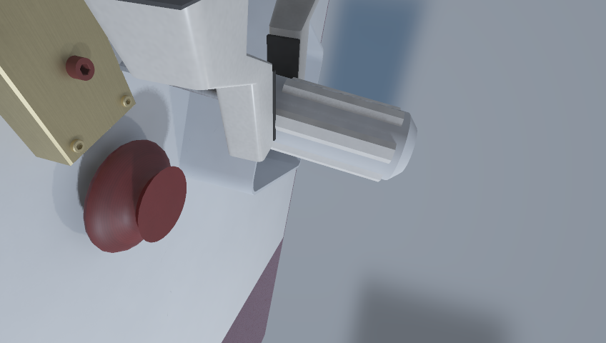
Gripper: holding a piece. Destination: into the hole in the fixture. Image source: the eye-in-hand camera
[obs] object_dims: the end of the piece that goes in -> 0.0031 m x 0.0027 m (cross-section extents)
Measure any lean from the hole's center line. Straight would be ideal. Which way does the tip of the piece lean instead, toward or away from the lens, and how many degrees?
Toward the lens, 3°
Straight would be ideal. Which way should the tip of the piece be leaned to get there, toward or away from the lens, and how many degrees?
Away from the lens, 3°
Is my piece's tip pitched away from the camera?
No.
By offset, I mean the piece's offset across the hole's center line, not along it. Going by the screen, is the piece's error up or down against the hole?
The error is up on the screen.
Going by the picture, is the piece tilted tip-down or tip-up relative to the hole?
tip-up
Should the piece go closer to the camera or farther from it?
Farther
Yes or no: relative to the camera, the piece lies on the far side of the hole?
No
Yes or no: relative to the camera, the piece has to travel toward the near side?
No
